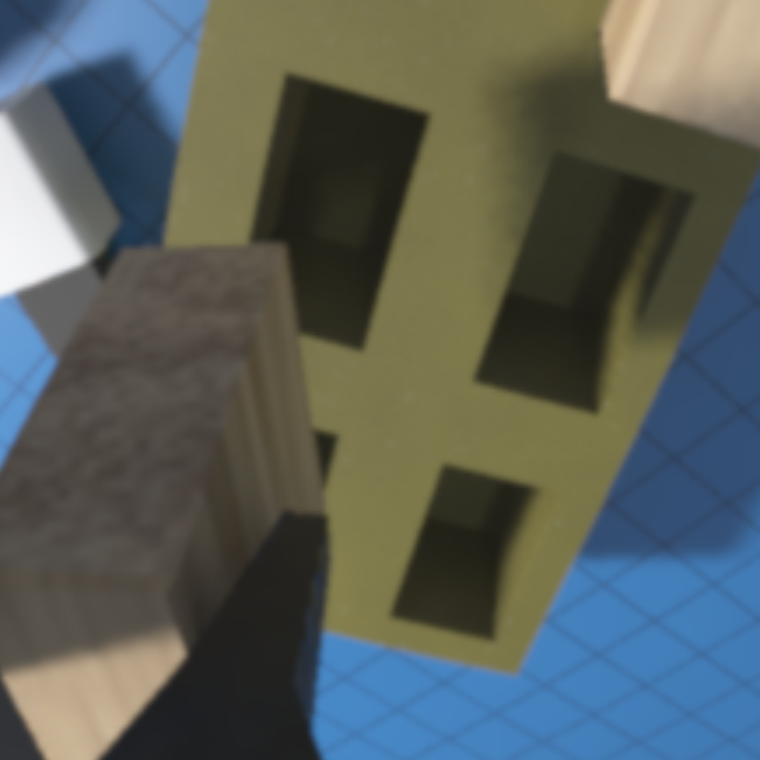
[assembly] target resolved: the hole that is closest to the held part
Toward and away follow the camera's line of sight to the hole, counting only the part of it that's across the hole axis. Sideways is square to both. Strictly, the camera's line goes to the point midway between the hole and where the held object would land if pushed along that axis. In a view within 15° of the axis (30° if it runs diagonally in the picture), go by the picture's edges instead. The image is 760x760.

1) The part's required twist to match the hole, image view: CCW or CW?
CW
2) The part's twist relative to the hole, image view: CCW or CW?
CCW
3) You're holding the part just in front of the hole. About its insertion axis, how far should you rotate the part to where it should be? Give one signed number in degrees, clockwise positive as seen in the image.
+18°
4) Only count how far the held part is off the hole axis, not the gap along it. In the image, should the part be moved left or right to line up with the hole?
Right
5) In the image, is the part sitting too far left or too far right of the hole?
Left
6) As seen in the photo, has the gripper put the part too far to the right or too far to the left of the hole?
It has put it too far to the left.
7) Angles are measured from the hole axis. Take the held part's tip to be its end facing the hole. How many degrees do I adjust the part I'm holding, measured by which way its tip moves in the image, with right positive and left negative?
2°
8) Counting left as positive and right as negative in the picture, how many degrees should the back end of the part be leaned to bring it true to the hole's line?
2°
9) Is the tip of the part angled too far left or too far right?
Too far left
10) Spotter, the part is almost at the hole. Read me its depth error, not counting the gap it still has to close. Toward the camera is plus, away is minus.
-9.8 mm
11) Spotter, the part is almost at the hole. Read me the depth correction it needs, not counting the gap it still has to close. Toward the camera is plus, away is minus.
+9.8 mm
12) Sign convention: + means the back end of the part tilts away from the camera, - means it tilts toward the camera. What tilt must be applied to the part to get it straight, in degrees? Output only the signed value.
+2
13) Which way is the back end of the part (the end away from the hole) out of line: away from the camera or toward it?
Toward it
